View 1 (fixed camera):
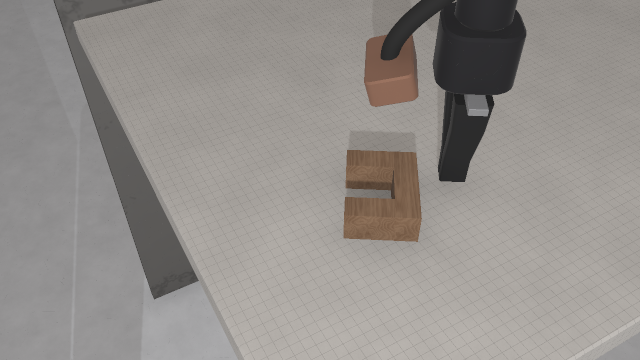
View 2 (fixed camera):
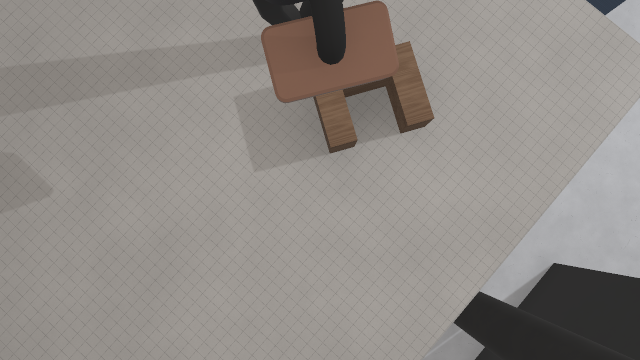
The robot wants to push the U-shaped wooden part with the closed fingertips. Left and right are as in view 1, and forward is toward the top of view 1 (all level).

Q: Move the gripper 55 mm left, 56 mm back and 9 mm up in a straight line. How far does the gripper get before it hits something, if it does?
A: About 34 mm
